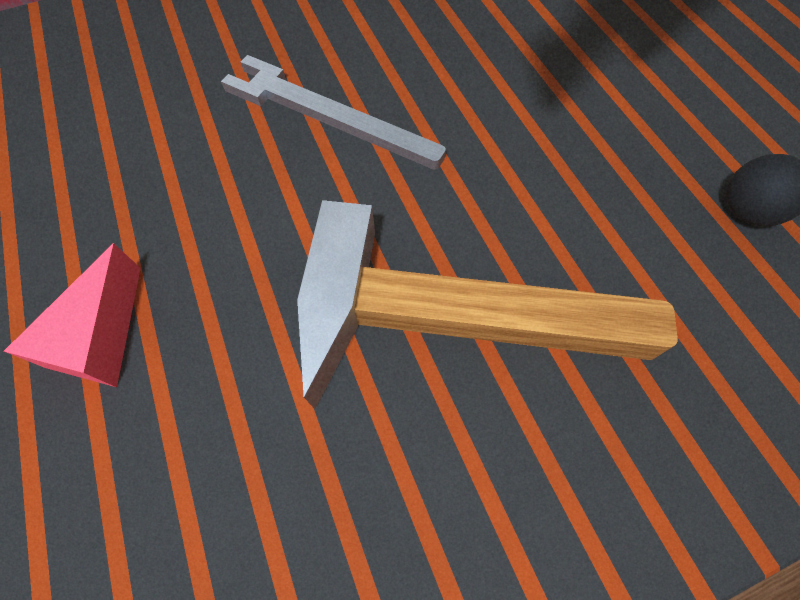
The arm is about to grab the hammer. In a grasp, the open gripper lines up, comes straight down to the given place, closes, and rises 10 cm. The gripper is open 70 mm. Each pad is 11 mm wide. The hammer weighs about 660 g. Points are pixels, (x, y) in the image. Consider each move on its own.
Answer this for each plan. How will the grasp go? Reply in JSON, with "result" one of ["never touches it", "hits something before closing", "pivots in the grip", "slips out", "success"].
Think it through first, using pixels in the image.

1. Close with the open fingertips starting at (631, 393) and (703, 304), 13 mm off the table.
Way in: clear.
The fingers overlap it by 9 mm from their tips.
They meet a corner or a slope.
That's too steep for friction to hold.
Answer: {"result": "slips out"}

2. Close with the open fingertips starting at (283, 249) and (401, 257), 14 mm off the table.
Way in: clear.
The fingers overlap it by 16 mm from their tips.
Width at the pads: 29 mm
Once gripped, the pads press on it head-on.
Weight: about 660 g
Center of mass: (350, 286), 23 mm horizontally from the middle of where it's gripped
The pads can hold that.
Answer: {"result": "success"}
